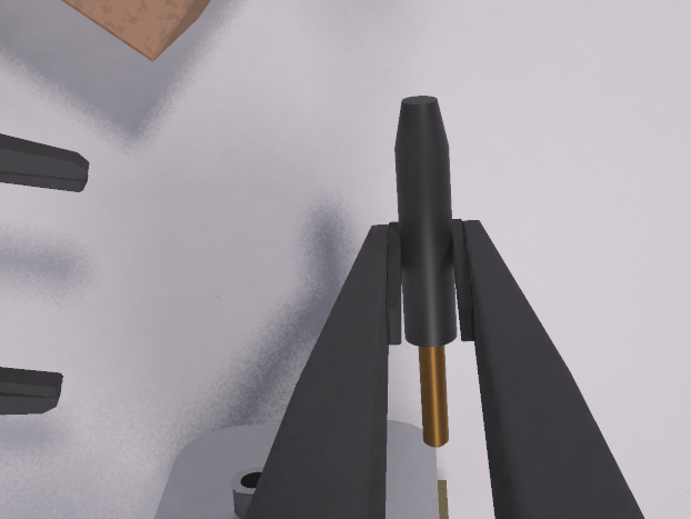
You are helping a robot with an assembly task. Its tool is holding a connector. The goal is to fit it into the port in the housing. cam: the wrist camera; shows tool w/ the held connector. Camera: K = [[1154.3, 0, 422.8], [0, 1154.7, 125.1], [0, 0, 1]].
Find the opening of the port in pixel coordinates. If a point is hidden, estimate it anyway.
(255, 480)
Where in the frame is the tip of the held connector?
(436, 442)
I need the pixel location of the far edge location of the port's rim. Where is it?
(255, 472)
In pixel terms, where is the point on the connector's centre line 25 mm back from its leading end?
(428, 292)
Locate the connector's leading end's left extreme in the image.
(427, 443)
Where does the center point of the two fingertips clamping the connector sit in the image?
(426, 234)
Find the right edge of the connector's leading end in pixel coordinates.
(445, 441)
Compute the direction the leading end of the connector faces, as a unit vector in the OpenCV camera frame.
[0.05, 0.97, 0.26]
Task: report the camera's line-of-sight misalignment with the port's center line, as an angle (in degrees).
59
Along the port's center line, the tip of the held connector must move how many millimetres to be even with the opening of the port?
7.6 mm
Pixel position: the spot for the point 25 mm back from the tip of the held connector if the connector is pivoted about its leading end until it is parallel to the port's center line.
(429, 292)
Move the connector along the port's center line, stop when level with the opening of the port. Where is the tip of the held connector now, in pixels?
(438, 486)
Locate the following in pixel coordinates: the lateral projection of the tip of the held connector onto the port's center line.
(251, 437)
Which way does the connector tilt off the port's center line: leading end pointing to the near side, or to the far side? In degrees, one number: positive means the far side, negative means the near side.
0
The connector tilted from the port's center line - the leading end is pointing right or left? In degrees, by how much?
0°
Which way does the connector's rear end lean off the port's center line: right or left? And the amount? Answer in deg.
0°
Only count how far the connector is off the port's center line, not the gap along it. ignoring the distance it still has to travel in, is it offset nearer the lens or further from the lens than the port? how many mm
nearer the lens, 6.6 mm
